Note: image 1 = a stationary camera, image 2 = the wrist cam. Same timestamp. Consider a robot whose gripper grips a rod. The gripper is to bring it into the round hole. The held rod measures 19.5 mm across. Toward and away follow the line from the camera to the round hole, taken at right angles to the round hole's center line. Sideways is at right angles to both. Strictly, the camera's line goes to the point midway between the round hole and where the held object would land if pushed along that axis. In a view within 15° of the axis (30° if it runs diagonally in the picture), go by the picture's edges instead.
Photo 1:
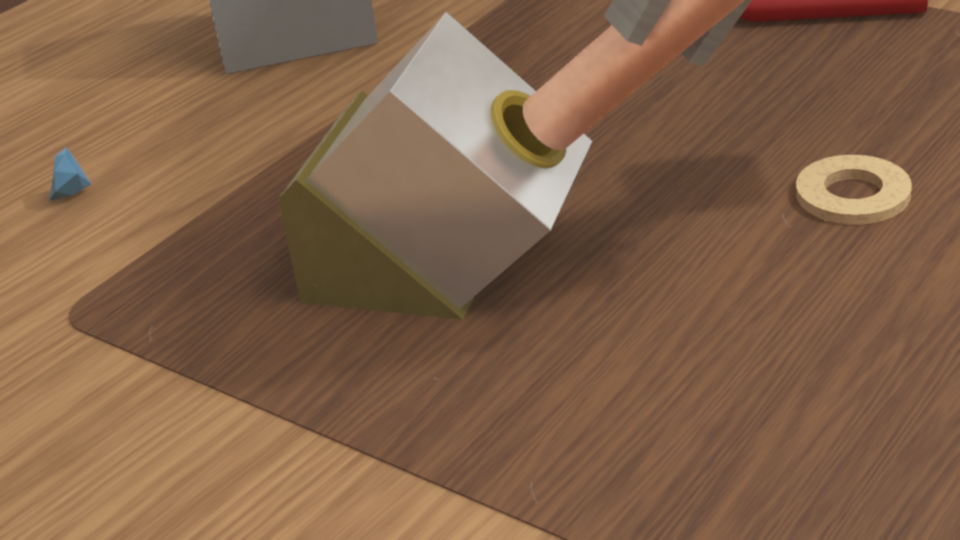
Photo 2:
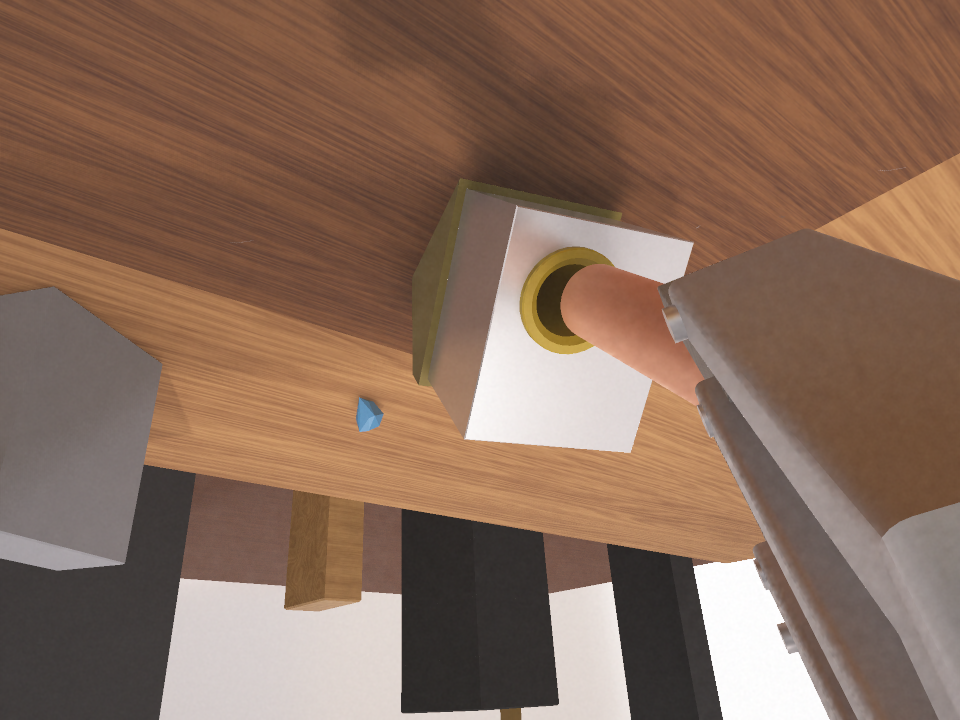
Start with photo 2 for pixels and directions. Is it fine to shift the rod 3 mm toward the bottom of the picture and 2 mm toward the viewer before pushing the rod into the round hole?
Not yet. Swing the rod's back end 2° toward the bottom of the picture, pivoting on its tip. Then make that move, and push it straight in.
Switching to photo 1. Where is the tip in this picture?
[546, 123]
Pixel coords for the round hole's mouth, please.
[531, 126]
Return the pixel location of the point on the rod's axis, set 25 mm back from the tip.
[600, 78]
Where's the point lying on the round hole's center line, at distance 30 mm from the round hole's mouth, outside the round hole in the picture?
[592, 69]
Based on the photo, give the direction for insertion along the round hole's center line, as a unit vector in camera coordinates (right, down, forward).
[-0.59, 0.52, 0.61]
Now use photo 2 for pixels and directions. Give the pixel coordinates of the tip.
[595, 301]
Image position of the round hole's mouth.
[574, 302]
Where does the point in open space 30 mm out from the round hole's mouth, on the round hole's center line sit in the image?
[629, 335]
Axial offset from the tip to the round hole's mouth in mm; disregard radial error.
6 mm
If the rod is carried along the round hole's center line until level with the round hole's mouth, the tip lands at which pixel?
[585, 296]
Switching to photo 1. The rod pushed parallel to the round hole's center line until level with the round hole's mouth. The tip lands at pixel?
[534, 135]
